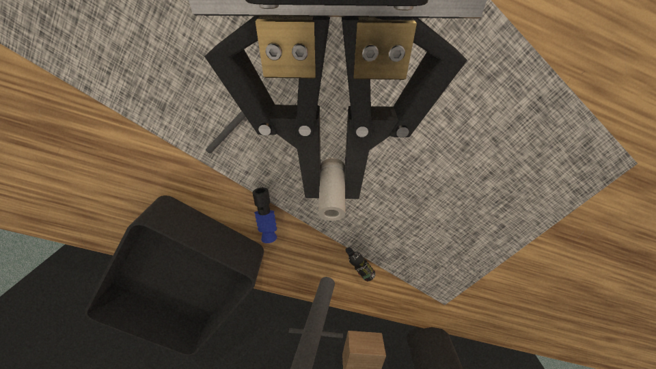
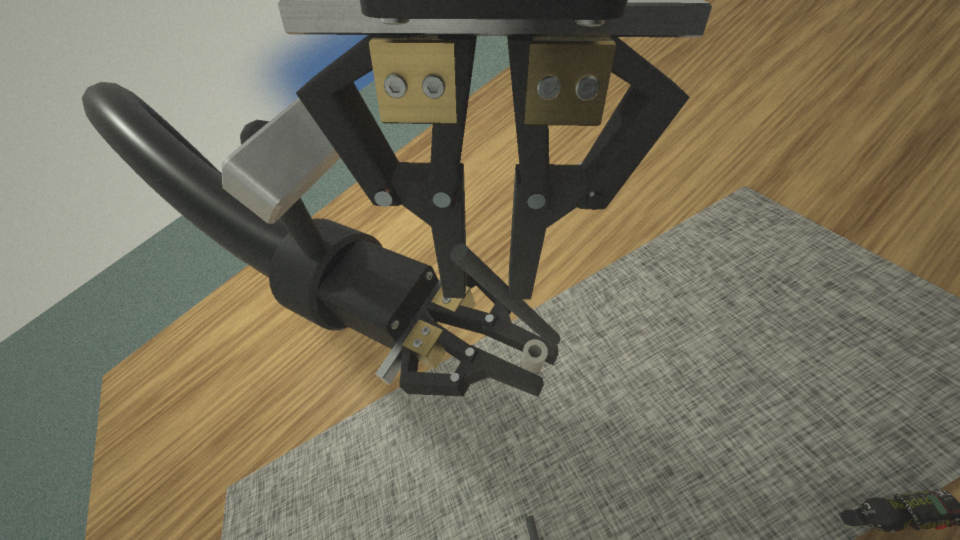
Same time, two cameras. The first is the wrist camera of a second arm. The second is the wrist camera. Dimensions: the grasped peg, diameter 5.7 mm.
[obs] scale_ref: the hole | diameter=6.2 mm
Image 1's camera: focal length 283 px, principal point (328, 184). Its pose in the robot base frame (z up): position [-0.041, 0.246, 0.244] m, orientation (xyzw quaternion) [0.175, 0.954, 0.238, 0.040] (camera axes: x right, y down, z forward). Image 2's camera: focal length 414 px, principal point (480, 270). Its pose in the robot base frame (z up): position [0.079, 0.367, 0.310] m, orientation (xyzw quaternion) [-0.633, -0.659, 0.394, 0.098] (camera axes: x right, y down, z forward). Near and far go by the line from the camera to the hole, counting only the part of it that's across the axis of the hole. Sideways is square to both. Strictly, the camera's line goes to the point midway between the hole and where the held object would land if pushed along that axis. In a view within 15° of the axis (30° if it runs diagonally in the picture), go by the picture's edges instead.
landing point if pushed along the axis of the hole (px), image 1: (329, 220)
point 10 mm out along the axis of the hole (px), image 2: (537, 344)
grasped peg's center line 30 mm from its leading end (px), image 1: (304, 358)
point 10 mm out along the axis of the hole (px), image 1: (331, 235)
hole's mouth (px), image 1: (331, 214)
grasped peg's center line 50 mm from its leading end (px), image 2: (496, 286)
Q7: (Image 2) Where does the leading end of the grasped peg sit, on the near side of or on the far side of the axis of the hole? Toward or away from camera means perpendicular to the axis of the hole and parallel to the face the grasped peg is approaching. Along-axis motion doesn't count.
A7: near side
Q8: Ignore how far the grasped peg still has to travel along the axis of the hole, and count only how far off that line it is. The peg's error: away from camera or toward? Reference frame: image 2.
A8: Toward the camera.
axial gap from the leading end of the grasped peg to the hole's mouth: 26.9 mm
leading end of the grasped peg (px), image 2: (554, 339)
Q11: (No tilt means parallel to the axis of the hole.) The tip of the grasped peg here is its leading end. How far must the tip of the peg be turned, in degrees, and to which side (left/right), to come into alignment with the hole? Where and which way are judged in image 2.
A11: 28 degrees, left
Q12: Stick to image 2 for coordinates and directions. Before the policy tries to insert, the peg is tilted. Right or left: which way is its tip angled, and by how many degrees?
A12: Right, 28 degrees
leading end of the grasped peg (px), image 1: (327, 282)
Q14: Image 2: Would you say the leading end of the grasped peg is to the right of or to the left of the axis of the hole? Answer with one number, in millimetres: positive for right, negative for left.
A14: 5.6
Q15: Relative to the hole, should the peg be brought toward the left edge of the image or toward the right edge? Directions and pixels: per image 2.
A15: It should be brought toward the left edge.
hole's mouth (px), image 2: (535, 351)
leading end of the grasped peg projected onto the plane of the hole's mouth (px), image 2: (545, 358)
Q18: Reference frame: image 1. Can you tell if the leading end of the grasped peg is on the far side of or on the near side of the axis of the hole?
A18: far side
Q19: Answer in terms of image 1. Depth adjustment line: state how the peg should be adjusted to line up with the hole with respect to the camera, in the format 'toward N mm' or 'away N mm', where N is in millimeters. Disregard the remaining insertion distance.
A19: toward 5.8 mm
